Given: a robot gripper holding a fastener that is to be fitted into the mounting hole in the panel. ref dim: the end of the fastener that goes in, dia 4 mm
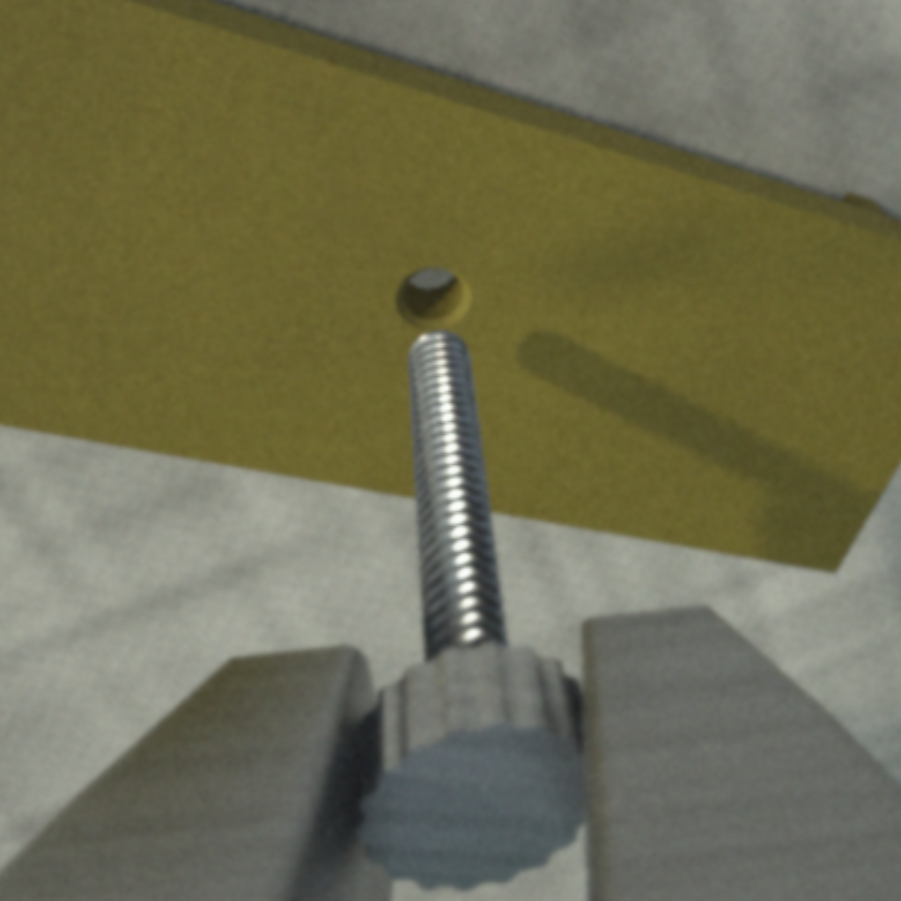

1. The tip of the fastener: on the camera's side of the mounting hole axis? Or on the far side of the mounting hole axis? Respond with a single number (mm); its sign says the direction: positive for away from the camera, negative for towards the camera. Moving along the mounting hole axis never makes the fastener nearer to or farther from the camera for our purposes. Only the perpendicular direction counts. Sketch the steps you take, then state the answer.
Tip at [439, 353], mounting hole at [434, 298]
Gap along the axis ≈ 6.9 mm
Pushed straight in, it lands at [433, 297]
Its miss has a component of 0.9 px towards the camera
Scale that way ≈ 12.01 px/mm
Offset = 0.9 / 12.01 = 0.1 mm
Answer: -0.1
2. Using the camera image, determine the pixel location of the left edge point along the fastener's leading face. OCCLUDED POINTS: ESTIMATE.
[409, 357]
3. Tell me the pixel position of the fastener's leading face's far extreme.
[441, 378]
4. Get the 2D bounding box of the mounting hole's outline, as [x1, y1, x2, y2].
[403, 273, 463, 323]
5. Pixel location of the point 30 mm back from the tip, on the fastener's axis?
[479, 786]
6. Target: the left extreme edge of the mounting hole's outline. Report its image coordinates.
[403, 302]
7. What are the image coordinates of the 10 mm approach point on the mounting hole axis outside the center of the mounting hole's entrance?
[442, 383]
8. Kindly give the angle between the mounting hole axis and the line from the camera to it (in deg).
32°
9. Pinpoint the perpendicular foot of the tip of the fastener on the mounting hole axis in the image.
[439, 354]
